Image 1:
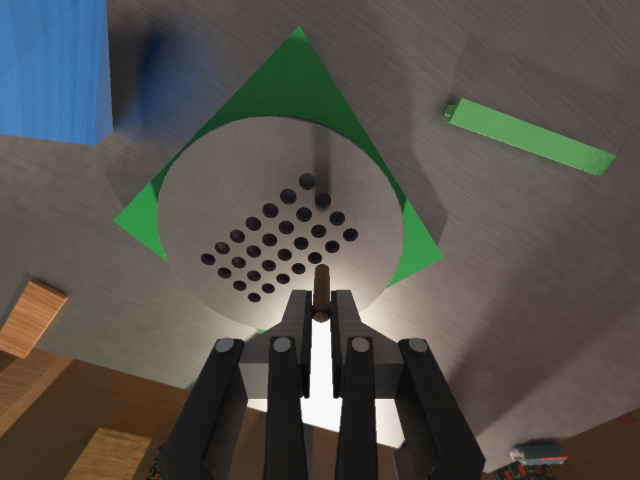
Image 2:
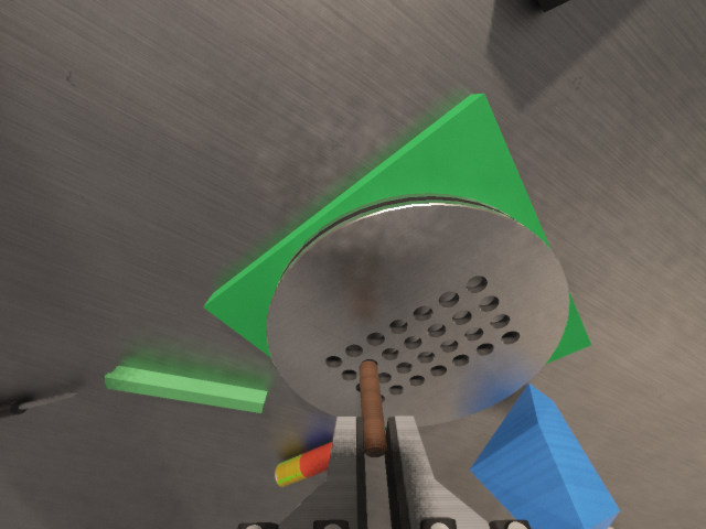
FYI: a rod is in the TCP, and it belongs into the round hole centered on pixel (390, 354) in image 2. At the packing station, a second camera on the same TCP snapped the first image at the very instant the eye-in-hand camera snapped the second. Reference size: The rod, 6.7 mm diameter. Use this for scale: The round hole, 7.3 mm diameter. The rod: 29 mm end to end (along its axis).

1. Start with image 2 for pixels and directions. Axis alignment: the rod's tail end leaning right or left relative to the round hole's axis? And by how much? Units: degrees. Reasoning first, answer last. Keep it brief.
Leading end at (368,365)
20 mm back along its center line: (372,419)
If it were straight, that would be at (371,419)
The difference has a component of 1.1 px right
At about 3.32 px/mm, that's 1.1 / 3.32 = 0.3 mm
Its tail end leans asin(0.3 / 20) = 1° that way, so its leading end points left
Answer: right, 1°
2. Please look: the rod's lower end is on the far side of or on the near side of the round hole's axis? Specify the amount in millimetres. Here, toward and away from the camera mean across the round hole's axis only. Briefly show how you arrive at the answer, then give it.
Image 2: leading end at (368,365), round hole at (390,354)
Image 1: leading end at (322,269), round hole at (301,243)
Let g be the gap along the axis, d the offset away from image 2's camera, and s the offset to the right in image 2
s ≈ -9.1 mm
In image 2 it looks 3.0 mm out along the axis: 0.75 g + 0.66 d + 0.03 s = 3.0
In image 1 it looks 10.3 mm out along the axis: 0.51 g - 0.82 d + 0.25 s = 10.3
Solving: g = 11.5 mm, d = -8.2 mm
Answer: near side, 8.2 mm
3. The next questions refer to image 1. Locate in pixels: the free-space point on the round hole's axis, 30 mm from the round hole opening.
(295,283)
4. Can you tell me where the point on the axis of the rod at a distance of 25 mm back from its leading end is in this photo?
(321,309)
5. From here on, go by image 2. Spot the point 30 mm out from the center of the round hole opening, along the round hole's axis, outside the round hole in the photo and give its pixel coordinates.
(402,427)
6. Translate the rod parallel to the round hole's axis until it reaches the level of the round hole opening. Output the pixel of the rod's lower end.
(366,342)
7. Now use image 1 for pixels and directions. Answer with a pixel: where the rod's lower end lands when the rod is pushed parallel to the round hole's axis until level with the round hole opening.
(322,255)
